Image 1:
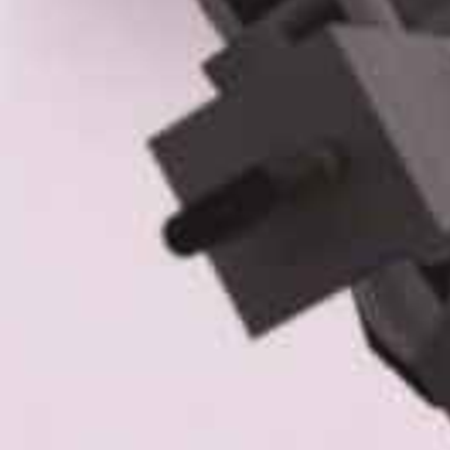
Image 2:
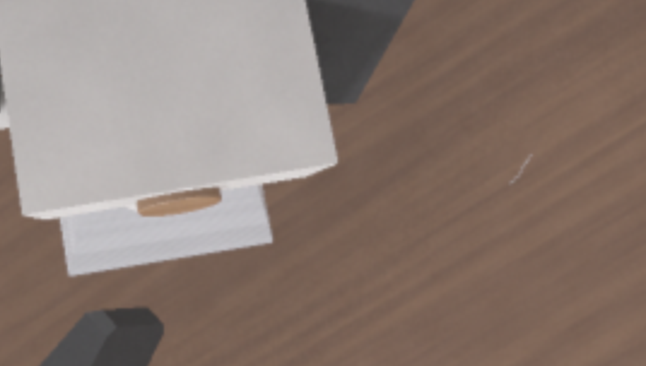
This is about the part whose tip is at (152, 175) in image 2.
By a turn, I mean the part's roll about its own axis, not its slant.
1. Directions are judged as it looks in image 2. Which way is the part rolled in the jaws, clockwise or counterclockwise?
Counterclockwise
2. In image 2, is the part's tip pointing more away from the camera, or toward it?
Away
